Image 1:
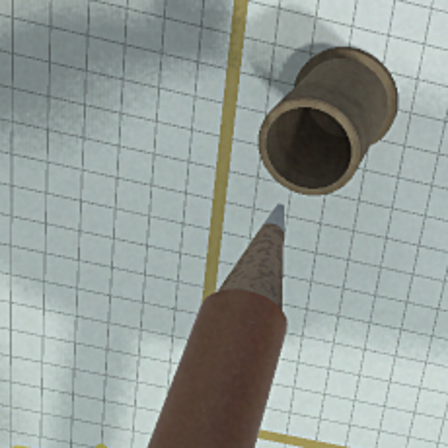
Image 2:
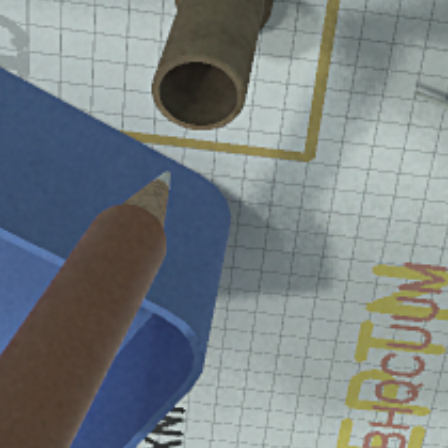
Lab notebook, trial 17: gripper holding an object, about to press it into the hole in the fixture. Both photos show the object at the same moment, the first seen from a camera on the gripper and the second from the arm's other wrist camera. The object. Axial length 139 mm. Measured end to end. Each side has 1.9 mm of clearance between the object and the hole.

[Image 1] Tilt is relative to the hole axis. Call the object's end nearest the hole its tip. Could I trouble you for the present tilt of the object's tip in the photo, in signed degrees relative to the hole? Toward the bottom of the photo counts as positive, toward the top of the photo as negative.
-19.0°
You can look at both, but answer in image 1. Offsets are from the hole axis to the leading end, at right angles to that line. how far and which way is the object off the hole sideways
1.0 mm right
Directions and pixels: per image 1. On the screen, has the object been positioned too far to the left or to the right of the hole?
It has been positioned too far to the right.
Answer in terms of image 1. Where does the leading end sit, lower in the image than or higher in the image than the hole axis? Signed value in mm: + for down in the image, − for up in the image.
1.9
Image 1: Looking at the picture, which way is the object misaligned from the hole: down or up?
Down
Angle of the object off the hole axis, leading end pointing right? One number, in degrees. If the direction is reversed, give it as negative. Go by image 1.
0.0
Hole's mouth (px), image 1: (308, 148)
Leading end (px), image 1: (280, 206)
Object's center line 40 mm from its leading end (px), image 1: (219, 394)
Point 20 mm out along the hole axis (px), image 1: (282, 183)
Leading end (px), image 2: (167, 174)
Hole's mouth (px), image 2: (198, 94)
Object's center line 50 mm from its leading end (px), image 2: (75, 329)
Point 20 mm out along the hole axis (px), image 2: (180, 160)
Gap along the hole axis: 26.0 mm
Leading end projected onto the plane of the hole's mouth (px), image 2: (192, 87)
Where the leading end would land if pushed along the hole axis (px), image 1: (315, 158)
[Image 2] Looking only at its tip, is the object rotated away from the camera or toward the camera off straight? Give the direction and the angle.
Away from the camera, 17.7°
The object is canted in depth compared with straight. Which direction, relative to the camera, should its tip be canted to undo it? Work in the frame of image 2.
Toward the camera
